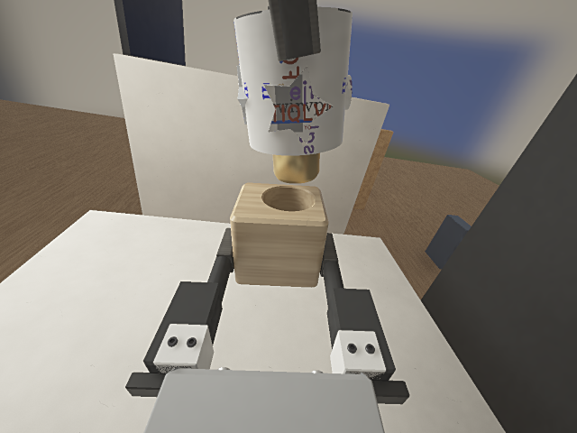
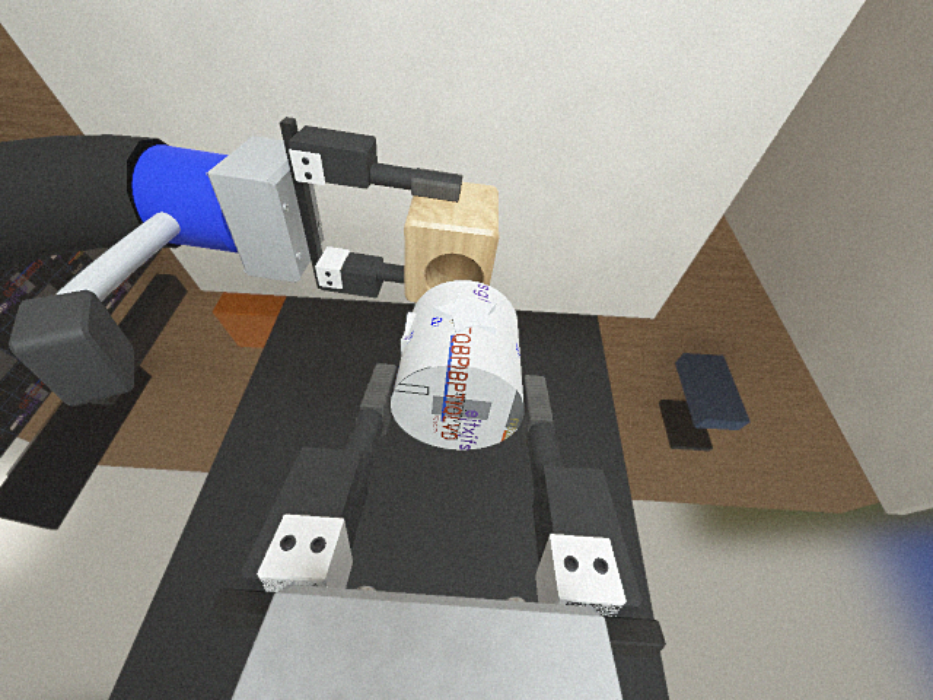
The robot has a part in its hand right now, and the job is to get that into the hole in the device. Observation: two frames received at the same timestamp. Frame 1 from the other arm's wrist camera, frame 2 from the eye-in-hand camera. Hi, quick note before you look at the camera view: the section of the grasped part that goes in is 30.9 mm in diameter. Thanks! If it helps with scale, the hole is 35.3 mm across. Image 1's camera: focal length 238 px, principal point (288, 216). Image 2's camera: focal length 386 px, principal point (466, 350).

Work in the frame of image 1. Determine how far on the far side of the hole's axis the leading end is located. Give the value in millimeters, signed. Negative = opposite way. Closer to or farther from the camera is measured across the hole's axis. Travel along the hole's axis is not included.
8.9
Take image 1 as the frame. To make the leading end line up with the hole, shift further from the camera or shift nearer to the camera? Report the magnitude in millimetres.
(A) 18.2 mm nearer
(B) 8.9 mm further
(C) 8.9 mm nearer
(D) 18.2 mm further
C
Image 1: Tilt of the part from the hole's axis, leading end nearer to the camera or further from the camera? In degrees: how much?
1 degree further
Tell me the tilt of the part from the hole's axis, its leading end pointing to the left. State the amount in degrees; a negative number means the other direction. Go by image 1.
-6
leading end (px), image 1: (296, 175)
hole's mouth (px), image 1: (288, 197)
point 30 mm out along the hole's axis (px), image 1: (291, 154)
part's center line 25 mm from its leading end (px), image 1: (295, 137)
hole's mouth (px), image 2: (454, 279)
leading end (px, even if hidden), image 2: (466, 300)
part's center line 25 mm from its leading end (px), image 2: (464, 327)
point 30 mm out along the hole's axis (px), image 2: (450, 313)
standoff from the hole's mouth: 12.9 mm
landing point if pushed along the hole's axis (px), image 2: (467, 286)
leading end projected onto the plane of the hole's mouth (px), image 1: (295, 191)
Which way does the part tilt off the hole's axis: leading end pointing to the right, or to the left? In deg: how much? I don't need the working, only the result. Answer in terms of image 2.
0 degrees
